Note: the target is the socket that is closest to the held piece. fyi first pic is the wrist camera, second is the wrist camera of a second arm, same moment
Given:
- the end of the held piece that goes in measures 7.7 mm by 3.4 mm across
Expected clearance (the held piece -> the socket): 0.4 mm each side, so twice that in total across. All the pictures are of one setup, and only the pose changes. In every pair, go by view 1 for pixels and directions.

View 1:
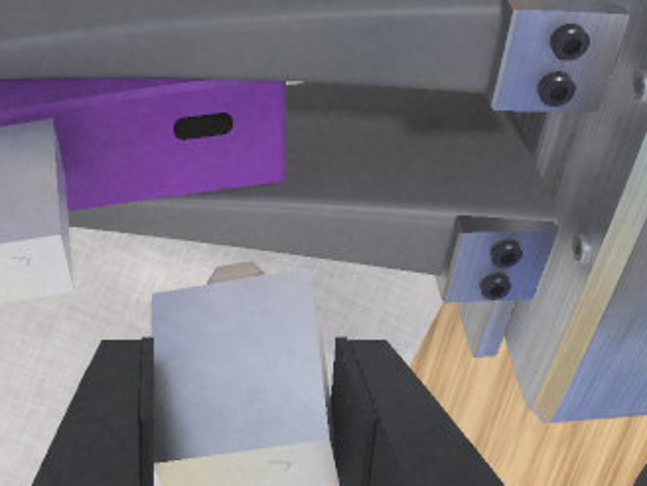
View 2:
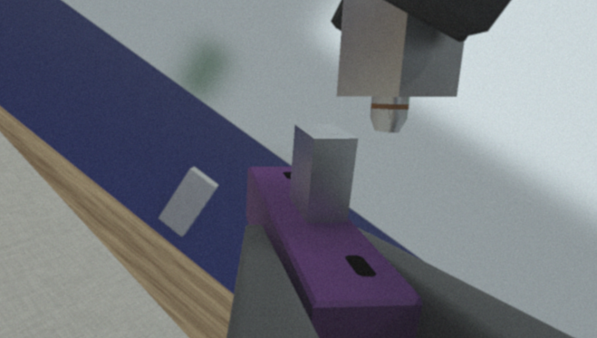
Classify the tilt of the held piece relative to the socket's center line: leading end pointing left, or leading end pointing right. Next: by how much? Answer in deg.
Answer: 6 deg right

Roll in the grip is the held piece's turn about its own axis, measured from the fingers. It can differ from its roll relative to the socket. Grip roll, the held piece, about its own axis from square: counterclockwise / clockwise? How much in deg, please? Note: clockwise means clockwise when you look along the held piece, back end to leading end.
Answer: 14 deg counterclockwise

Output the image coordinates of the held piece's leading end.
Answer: (236, 269)

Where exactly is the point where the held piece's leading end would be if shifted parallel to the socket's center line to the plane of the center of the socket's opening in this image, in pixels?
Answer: (202, 119)

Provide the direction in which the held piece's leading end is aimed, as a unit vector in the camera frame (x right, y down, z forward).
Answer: [-0.01, -0.83, 0.56]

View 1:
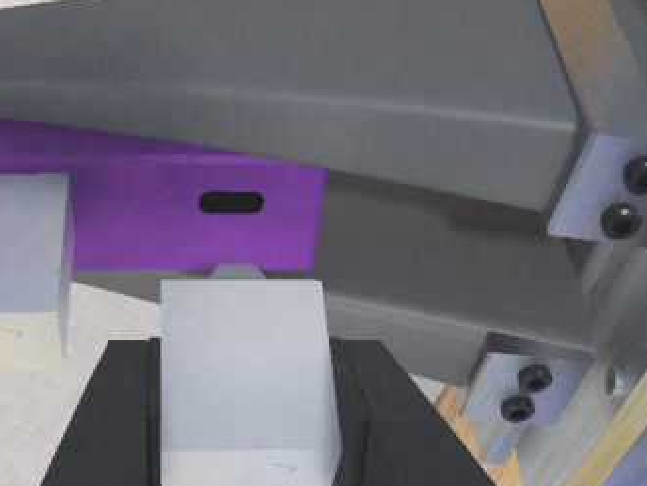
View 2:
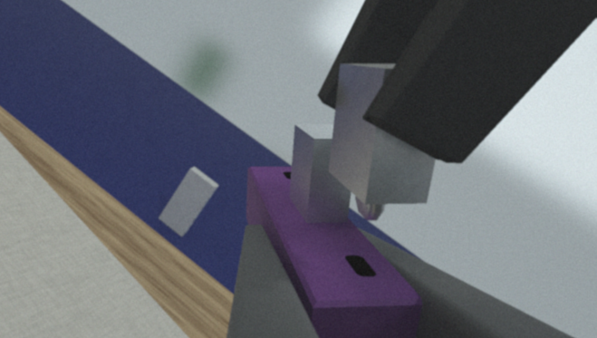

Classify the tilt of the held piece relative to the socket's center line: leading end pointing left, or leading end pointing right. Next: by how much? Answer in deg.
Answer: 0 deg

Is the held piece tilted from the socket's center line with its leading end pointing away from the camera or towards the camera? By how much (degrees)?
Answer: 0 deg

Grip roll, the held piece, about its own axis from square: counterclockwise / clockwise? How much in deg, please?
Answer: 0 deg

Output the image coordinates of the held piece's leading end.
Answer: (235, 269)

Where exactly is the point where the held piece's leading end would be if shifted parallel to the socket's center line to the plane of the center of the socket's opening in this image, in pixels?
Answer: (231, 202)

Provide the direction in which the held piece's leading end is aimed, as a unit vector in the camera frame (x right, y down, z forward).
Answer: [-0.01, -0.83, 0.56]

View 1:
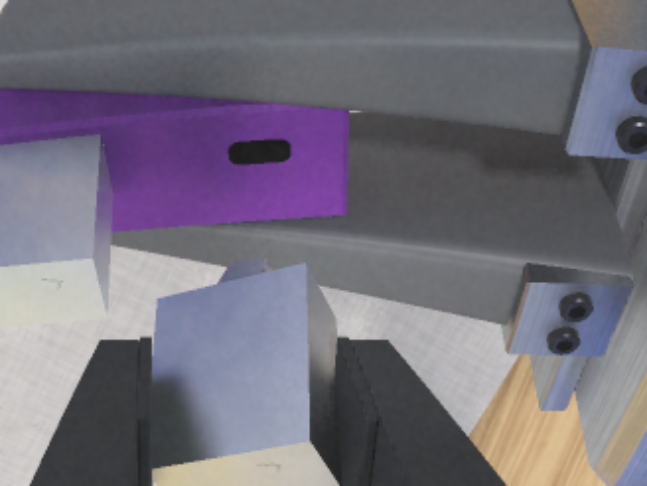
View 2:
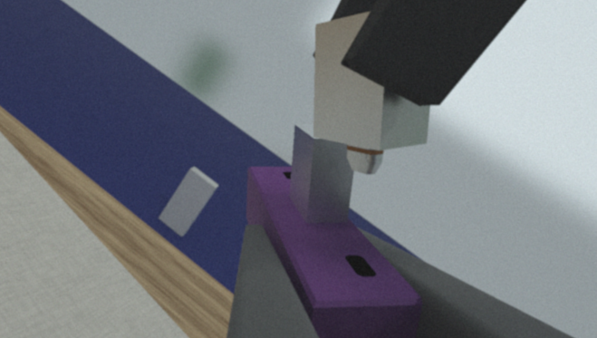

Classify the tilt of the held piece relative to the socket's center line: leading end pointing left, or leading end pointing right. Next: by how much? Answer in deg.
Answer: 4 deg right

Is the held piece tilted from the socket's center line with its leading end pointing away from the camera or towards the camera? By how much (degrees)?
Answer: 3 deg towards

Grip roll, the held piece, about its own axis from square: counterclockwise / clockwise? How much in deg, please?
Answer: 26 deg counterclockwise

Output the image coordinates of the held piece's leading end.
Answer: (248, 266)

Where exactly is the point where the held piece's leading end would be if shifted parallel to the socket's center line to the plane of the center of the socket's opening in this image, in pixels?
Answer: (239, 157)

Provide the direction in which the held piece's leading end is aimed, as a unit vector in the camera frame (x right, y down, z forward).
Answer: [0.06, -0.85, 0.53]
